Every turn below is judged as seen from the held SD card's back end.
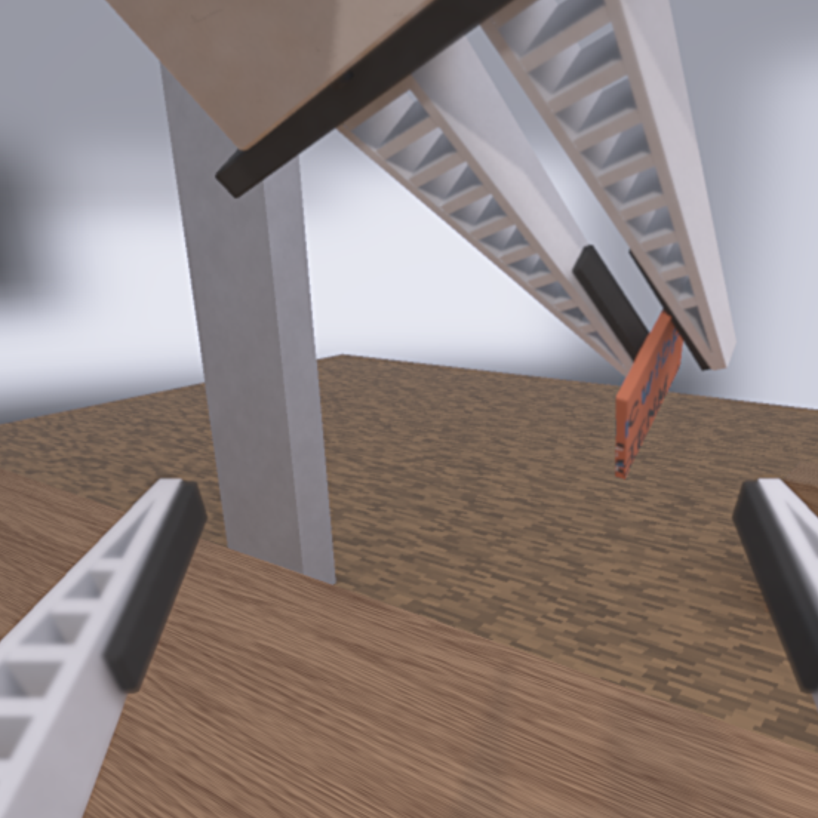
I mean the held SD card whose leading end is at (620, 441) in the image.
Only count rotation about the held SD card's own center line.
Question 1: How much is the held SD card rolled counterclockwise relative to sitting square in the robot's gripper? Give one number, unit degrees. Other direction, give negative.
31
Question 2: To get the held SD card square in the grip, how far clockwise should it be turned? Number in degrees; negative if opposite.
31
